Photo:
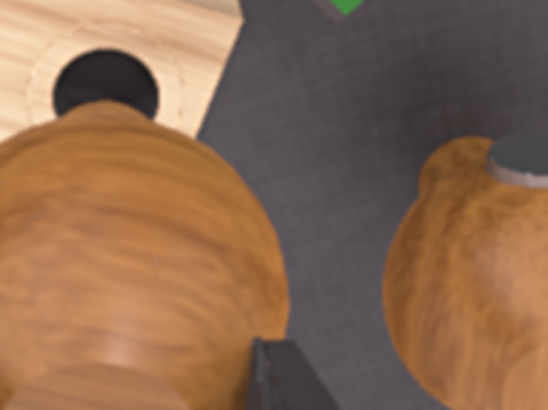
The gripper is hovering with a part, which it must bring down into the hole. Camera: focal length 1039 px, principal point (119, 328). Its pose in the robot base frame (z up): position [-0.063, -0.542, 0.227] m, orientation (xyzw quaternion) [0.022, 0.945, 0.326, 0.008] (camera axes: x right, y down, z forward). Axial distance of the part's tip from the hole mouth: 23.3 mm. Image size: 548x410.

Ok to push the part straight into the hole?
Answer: Yes. It's lined up and straight, so slide it straight in.
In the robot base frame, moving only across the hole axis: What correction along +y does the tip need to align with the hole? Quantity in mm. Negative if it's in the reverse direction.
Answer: 0
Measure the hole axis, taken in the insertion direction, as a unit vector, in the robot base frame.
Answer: [0.00, 0.00, -1.00]
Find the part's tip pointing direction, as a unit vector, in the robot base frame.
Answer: [0.00, 0.00, -1.00]
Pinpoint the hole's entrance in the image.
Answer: (106, 99)
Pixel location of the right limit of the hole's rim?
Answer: (160, 101)
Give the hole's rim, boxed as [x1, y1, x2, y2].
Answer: [51, 47, 160, 148]
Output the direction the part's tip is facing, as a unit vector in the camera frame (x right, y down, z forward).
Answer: [0.00, -0.61, 0.79]
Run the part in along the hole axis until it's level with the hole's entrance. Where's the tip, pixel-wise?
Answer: (105, 99)
